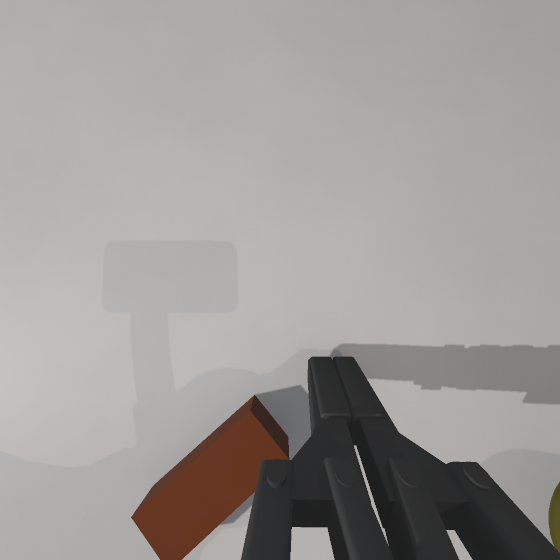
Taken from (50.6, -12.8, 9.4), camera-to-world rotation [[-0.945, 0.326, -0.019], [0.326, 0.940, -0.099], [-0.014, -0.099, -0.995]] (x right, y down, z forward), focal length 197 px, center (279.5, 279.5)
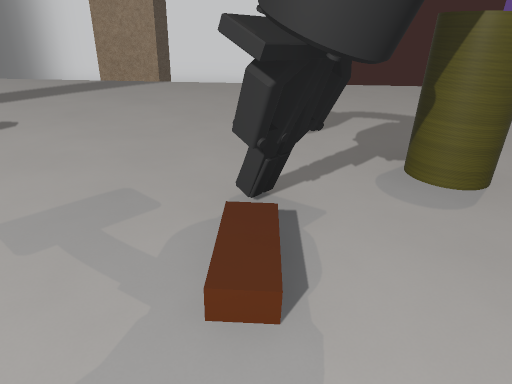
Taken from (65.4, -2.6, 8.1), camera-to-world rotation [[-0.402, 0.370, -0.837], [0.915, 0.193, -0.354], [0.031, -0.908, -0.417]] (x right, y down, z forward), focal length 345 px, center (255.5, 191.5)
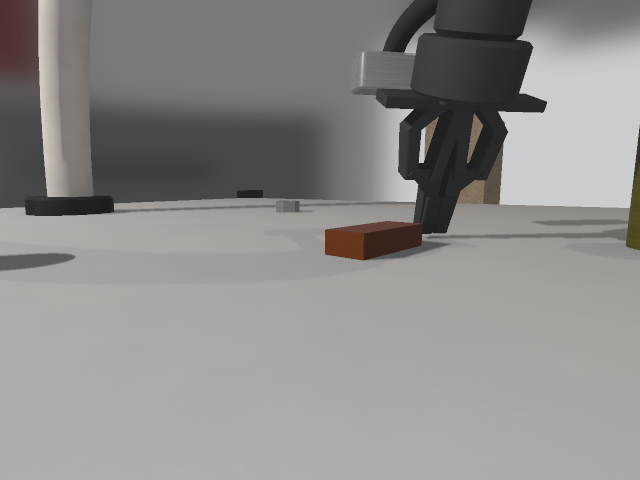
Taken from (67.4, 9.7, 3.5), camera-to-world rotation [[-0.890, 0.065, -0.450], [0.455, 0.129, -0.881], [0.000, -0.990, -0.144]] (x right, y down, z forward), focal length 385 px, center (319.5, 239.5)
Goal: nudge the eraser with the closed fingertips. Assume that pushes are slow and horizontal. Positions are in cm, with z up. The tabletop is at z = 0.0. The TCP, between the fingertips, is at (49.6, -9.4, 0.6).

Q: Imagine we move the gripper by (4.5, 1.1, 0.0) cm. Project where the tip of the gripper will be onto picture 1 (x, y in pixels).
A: (238, 431)

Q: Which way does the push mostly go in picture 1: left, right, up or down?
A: left

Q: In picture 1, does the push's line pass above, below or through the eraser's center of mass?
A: Above it

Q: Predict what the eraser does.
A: It slides, and turns counterclockwise by about 10° (seen from above).
